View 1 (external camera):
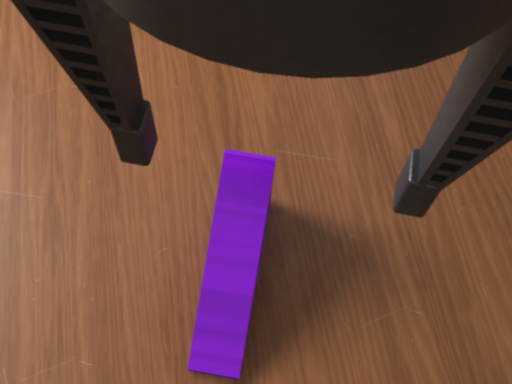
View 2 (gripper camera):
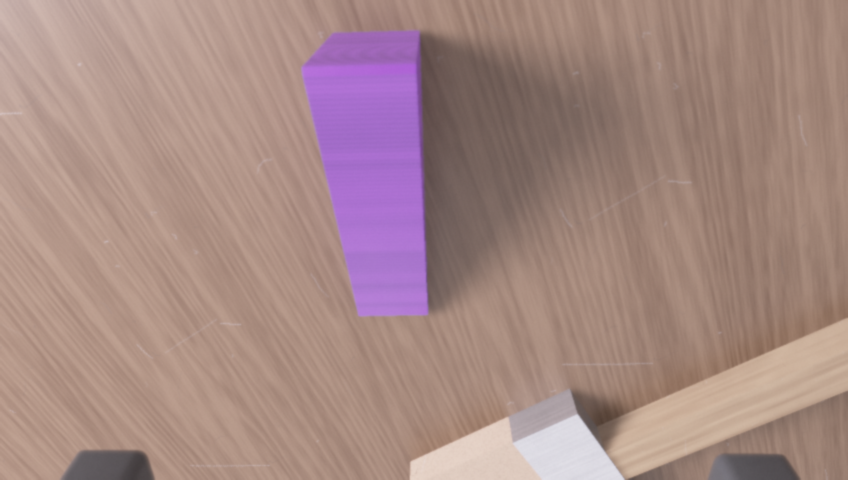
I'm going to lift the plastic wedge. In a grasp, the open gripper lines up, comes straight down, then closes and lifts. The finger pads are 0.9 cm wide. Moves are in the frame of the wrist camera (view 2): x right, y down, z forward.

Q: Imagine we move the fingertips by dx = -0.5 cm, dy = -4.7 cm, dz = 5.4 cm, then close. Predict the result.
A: The fingers miss it, and close on air.

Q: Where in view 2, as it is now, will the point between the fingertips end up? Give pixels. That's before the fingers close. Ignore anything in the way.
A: (406, 184)

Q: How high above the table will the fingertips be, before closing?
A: 3.9 cm
